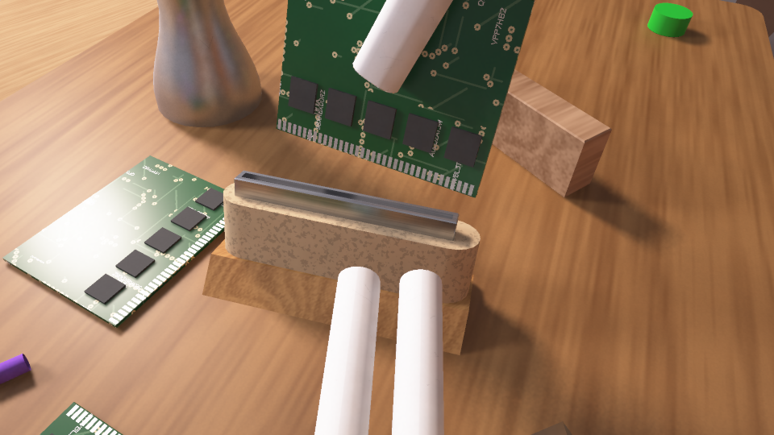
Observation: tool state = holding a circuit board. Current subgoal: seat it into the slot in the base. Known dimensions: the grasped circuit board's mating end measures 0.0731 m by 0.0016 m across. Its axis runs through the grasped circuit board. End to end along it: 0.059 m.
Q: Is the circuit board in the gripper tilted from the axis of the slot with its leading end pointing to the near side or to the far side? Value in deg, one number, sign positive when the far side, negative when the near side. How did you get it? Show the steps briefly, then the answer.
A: If it were straight, the circuit board would be seen about 67° from end-on
It's seen about 67° from end-on
Its back end leans 67 - 67 = 0°
Answer: 0
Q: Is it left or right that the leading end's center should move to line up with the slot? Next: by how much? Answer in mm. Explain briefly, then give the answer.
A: Leading end at (371, 161), slot at (345, 195)
Gap along the axis ≈ 14.1 mm
Pushed straight in, it lands at (367, 198)
Its miss has a component of 22.5 px right
Scale that way ≈ 2.91 px/mm
Offset = 22.5 / 2.91 = 7.7 mm
Answer: left, 7.7 mm
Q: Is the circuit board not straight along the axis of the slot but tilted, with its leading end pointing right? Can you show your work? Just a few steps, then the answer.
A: Leading end at (371, 161)
20 mm back along its center line: (382, 103)
If it were straight, that would be at (377, 102)
The difference has a component of 4.7 px right
At about 3.19 px/mm, that's 4.7 / 3.19 = 1.5 mm
Its back end leans asin(1.5 / 20) = 4° that way, so its leading end points left
Answer: no
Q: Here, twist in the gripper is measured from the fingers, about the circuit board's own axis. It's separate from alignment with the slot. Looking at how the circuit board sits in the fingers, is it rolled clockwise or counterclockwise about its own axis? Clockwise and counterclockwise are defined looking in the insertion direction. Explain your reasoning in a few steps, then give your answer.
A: Across its leading end, its midline runs from (281, 129) to (471, 195)
Square in the fingers, that would run from (277, 131) to (473, 193)
So it's rolled about 4° clockwise
Answer: clockwise
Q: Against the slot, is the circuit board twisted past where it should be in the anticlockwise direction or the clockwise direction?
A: clockwise
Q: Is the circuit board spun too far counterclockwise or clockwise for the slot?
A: Clockwise
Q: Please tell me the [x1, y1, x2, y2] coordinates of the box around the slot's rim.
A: [241, 172, 453, 219]
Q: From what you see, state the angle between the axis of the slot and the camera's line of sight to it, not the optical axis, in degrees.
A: 63°
